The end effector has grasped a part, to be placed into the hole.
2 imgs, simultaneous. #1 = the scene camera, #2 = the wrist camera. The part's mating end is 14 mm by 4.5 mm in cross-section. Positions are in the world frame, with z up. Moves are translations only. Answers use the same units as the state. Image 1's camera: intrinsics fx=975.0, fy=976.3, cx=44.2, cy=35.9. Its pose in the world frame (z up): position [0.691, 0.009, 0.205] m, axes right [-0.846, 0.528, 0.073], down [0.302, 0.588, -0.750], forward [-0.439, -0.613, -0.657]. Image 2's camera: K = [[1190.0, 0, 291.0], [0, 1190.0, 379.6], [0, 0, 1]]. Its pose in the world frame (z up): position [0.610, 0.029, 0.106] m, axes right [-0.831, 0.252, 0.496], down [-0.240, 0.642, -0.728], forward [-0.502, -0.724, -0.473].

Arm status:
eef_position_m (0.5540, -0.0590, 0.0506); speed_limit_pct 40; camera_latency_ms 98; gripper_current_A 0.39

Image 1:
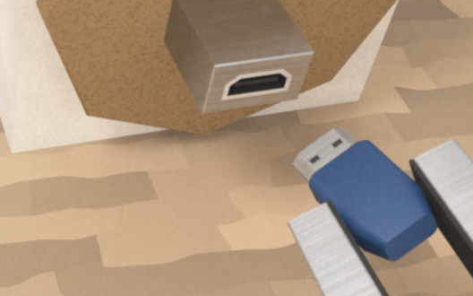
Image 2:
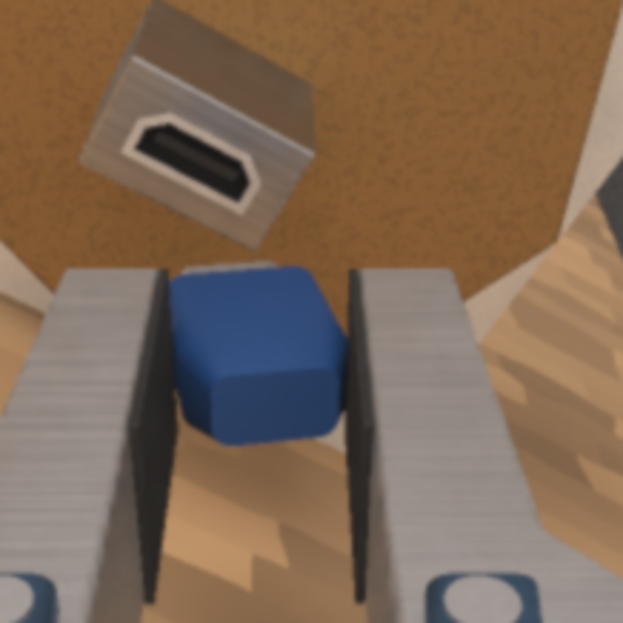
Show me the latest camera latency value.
98 ms
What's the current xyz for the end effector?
(0.5540, -0.0590, 0.0506)
